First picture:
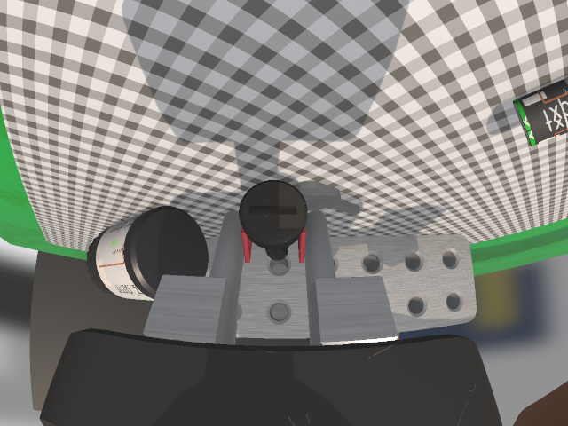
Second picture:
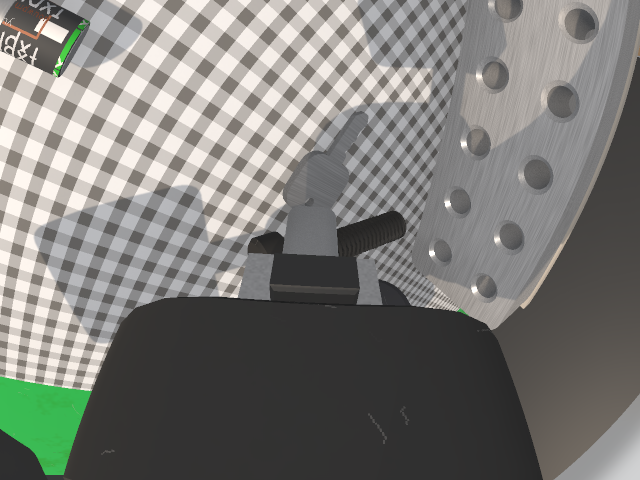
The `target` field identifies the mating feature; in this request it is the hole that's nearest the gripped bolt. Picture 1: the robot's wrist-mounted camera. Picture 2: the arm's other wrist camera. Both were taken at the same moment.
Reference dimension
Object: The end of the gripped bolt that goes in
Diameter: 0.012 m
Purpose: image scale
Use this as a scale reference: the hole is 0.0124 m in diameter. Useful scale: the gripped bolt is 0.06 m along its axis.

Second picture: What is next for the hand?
It's lined up and straight, so slide it straight in.
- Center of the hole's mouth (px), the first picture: [278, 263]
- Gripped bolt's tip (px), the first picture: [277, 249]
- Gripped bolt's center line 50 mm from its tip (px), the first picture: [274, 219]
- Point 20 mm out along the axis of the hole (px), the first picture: [278, 258]
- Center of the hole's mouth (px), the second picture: [457, 202]
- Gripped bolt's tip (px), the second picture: [396, 224]
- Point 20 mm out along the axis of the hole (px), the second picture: [432, 211]
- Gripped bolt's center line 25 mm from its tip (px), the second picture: [347, 241]
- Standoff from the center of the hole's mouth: 42 mm
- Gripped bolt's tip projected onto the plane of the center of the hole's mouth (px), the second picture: [457, 202]
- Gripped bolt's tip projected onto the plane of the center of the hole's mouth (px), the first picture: [278, 263]
